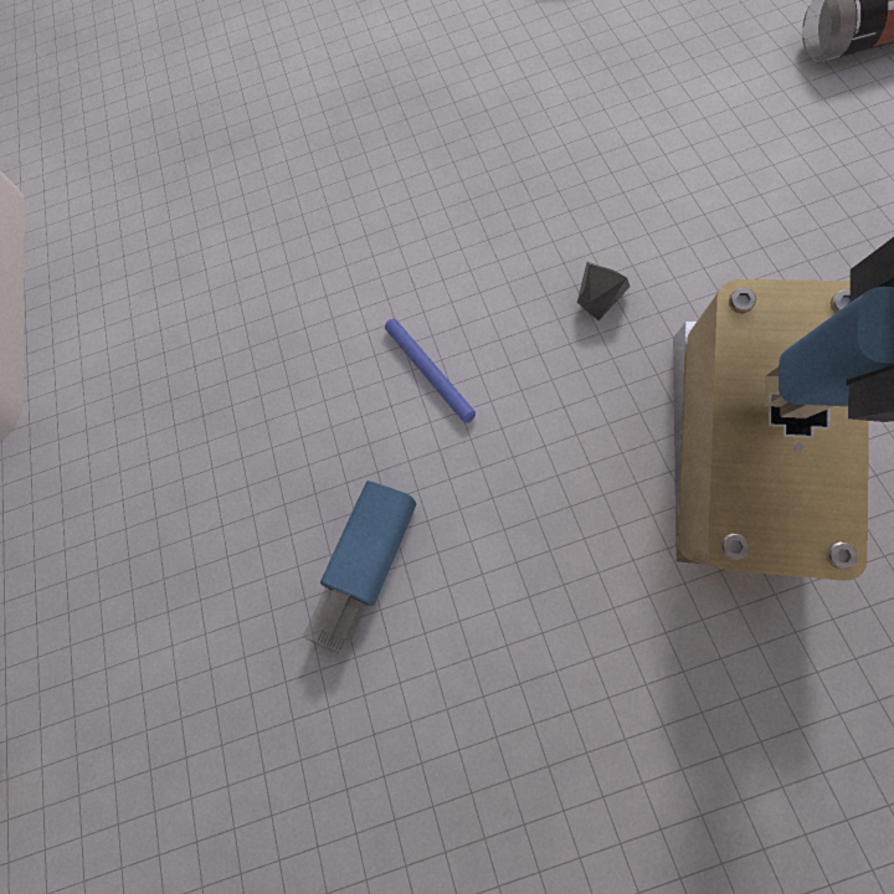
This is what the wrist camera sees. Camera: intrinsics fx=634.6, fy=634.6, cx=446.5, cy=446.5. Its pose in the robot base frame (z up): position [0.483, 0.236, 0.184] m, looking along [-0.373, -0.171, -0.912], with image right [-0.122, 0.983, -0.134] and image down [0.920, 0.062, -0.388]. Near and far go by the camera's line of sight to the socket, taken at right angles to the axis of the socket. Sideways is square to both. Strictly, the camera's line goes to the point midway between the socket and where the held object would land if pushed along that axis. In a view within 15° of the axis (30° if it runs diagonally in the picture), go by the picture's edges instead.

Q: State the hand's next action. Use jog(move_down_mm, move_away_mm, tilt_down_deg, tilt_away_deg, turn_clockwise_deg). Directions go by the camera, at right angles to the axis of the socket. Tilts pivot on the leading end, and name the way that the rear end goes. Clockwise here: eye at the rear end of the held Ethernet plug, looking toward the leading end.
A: jog(4.1, 3.3, 0, 0, 0)

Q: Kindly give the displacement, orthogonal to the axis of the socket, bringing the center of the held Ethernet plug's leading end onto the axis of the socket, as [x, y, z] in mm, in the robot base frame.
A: [1.8, 5.0, -0.5]

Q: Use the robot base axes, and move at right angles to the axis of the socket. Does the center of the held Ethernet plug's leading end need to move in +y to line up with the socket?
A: Yes

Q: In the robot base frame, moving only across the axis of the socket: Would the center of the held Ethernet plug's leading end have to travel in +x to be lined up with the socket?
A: Yes

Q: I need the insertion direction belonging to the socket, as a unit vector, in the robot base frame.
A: [-0.28, 0.00, -0.96]
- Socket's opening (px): (799, 410)
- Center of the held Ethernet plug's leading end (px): (793, 392)
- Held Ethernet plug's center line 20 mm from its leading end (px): (833, 370)

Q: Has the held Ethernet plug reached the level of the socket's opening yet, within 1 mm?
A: No
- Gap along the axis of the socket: 10.6 mm
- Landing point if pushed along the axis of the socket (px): (776, 401)
